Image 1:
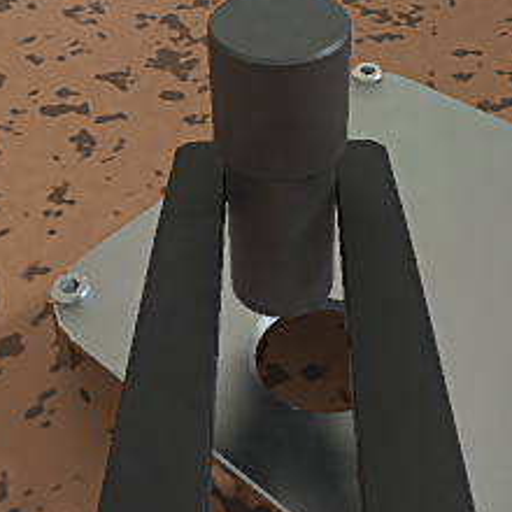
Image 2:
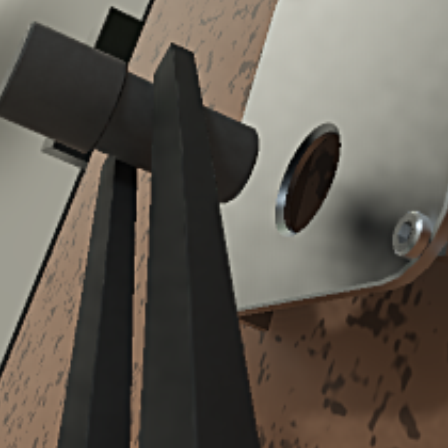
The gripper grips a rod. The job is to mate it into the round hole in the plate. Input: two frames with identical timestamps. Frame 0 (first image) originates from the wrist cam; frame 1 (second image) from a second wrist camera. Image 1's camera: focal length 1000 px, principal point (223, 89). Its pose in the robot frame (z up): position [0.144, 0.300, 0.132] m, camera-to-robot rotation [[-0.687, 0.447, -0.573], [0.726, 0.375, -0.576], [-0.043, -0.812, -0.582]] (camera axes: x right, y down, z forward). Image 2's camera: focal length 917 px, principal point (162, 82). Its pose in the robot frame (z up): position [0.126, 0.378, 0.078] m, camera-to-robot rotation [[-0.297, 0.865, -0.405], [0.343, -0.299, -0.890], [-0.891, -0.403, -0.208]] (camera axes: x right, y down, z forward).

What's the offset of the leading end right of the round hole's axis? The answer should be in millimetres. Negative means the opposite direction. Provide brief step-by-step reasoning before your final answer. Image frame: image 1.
Leading end at (282, 282), round hole at (320, 352)
Gap along the axis ≈ 9.5 mm
Pushed straight in, it lands at (282, 327)
Its miss has a component of 37.5 px left
Scale that way ≈ 6.87 px/mm
Offset = 37.5 / 6.87 = 5.5 mm
Answer: -5.5
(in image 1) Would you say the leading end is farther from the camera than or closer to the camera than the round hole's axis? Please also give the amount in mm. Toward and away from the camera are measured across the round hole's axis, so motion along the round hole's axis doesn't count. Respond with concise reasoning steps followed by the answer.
Image 1: leading end at (282, 282), round hole at (320, 352)
Image 2: leading end at (241, 167), round hole at (306, 179)
Let g be the gap along the axis, d the offset away from image 1's camera, and s the offset to the right in image 1
s ≈ -5.5 mm
In image 1 it looks 9.3 mm out along the axis: 0.64 g + 0.77 d + 0.02 s = 9.3
In image 2 it looks 11.2 mm out along the axis: 0.92 g + 0.34 d - 0.18 s = 11.2
Solving: g = 9.5 mm, d = 4.3 mm
Answer: Farther, 4.3 mm
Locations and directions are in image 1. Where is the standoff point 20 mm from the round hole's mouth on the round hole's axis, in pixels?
(322, 252)
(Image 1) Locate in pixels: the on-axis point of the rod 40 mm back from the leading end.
(279, 48)
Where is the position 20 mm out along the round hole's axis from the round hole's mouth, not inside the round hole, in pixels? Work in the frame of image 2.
(204, 133)
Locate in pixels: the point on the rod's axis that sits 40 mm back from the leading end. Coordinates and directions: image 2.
(32, 75)
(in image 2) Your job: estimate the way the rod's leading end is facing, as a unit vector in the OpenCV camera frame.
[0.89, 0.40, 0.21]
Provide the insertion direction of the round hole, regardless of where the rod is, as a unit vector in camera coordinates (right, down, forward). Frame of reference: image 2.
[0.89, 0.40, 0.21]
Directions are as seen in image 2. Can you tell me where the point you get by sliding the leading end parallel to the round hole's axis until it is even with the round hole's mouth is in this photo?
(287, 187)
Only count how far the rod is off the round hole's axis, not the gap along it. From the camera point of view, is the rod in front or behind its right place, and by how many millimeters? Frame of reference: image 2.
Behind, 6.4 mm
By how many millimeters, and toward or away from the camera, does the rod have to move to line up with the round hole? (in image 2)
6.4 mm toward the camera.
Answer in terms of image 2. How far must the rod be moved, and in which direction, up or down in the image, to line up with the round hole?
2.7 mm up
